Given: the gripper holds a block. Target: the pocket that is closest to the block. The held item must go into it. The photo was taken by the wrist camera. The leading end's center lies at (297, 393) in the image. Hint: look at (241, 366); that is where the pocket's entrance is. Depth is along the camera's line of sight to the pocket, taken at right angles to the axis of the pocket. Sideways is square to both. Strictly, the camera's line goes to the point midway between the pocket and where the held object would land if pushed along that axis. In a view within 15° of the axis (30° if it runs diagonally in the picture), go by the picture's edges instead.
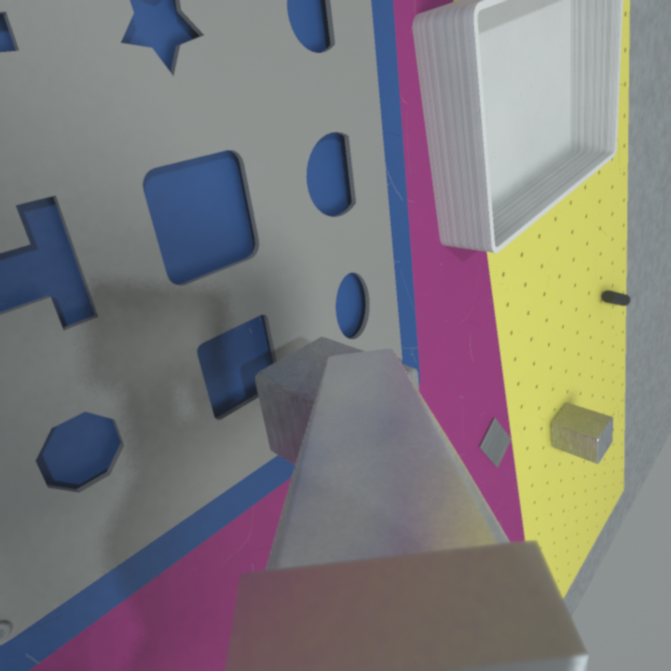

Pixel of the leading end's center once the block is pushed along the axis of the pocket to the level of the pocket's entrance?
(241, 367)

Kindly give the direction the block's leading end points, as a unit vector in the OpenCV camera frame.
[-0.71, -0.24, 0.66]

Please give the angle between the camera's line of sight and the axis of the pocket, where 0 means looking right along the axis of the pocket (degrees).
40

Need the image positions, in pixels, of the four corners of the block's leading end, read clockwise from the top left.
(254, 374), (323, 336), (333, 408), (271, 451)

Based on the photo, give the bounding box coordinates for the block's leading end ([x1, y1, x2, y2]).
[254, 336, 333, 451]
